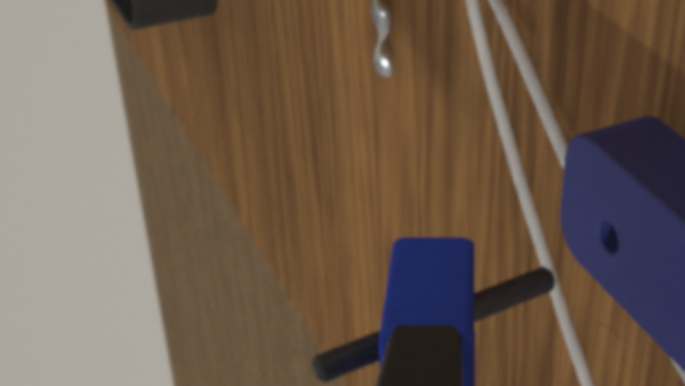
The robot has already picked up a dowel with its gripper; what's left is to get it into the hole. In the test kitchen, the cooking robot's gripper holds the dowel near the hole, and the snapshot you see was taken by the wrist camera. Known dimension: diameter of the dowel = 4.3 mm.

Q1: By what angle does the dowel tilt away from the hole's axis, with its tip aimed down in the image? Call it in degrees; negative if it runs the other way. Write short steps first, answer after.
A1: Tip at [550, 277]
30 mm back along its center line: [379, 345]
If it were straight, that would be at [378, 334]
The difference has a component of 10.8 px down in the image
At about 6.71 px/mm, that's 10.8 / 6.71 = 1.6 mm
Its back end leans asin(1.6 / 30) = 3° that way, so its tip points up in the image
=> -3
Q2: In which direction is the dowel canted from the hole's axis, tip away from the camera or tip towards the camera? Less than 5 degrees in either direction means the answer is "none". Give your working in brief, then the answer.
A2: If it were straight, the dowel would be seen about 64° from end-on
It's seen about 66° from end-on
Its back end leans 66 - 64 = 2° away from the camera, so its tip points towards the camera
=> none
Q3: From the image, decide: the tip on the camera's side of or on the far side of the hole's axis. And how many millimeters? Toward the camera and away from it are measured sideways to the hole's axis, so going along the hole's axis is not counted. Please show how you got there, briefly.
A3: Tip at [550, 277], hole at [607, 237]
Gap along the axis ≈ 9.6 mm
Pushed straight in, it lands at [600, 260]
Its miss has a component of 14.2 px away from the camera
Scale that way ≈ 3.03 px/mm
Offset = 14.2 / 3.03 = 4.7 mm
=> Far side, 4.7 mm
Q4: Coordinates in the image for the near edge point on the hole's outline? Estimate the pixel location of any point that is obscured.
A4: [615, 234]
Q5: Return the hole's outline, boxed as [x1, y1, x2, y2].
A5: [597, 220, 617, 254]
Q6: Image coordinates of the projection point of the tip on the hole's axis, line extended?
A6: [556, 253]
